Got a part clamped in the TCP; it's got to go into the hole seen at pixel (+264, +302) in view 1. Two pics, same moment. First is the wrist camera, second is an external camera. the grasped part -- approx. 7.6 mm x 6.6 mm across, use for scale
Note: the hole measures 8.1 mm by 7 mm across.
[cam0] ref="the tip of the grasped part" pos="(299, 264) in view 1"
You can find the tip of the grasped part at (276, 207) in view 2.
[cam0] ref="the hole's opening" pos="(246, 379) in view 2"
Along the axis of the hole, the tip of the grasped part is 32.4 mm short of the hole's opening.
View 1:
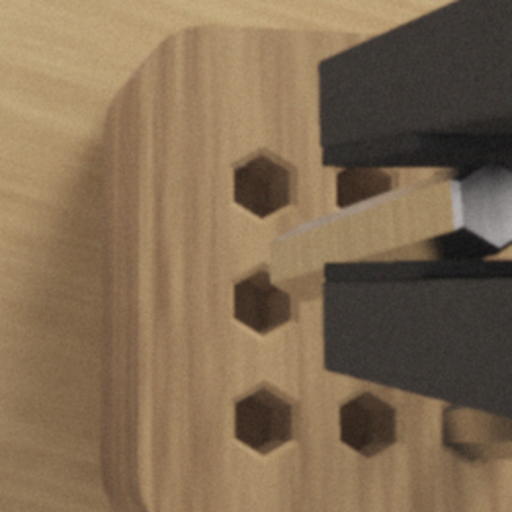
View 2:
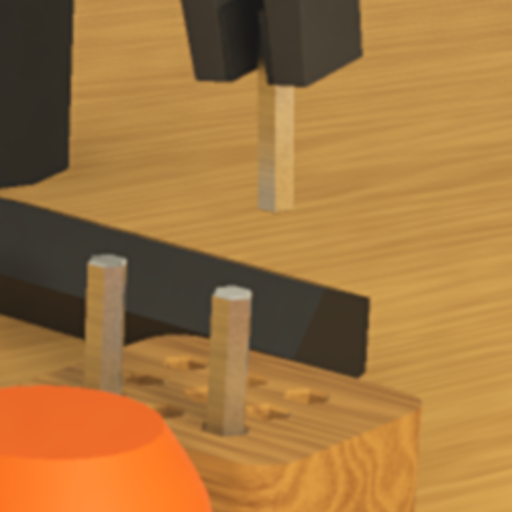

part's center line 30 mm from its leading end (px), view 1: (461, 214)
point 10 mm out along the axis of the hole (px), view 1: (291, 293)
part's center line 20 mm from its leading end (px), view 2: (276, 105)
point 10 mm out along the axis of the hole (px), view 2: (248, 328)
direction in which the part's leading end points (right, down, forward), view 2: [-0.01, 0.92, 0.39]
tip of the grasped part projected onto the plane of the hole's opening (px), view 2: (267, 371)
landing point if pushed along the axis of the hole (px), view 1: (209, 298)
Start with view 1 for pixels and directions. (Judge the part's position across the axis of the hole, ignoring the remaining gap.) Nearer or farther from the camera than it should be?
nearer
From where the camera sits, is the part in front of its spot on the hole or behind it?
in front
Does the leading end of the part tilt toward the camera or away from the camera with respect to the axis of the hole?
toward
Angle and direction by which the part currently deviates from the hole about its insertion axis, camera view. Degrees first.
3° counterclockwise
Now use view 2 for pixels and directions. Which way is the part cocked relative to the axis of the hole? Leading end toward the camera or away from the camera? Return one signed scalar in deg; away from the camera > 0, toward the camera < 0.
5
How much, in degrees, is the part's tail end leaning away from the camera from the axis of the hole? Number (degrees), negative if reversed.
-5
